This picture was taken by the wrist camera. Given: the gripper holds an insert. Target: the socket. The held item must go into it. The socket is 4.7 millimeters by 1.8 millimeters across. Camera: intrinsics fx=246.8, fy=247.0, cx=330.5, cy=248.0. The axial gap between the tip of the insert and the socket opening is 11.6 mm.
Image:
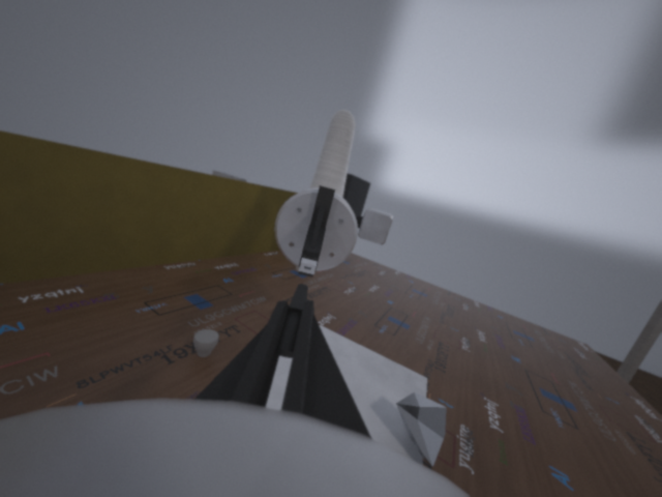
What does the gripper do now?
Shift the insert 5.3 mm nearer to the camera. Then slide it straight in.
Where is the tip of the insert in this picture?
(303, 284)
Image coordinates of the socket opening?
(307, 268)
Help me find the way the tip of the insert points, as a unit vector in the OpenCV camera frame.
[0.00, -0.28, 0.96]
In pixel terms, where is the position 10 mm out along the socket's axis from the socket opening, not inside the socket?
(305, 274)
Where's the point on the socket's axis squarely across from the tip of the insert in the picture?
(305, 276)
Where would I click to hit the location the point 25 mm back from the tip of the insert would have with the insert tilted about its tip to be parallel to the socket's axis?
(297, 308)
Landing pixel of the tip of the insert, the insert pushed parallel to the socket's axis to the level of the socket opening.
(305, 276)
